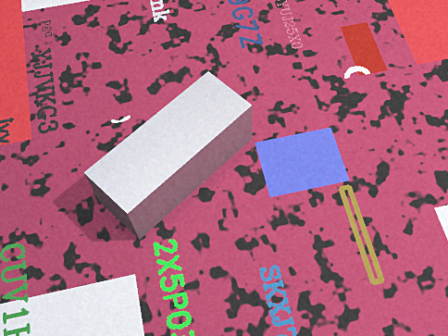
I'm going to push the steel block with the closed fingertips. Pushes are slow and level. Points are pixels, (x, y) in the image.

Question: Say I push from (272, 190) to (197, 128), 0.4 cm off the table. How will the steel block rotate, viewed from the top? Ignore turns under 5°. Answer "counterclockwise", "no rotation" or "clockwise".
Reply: counterclockwise
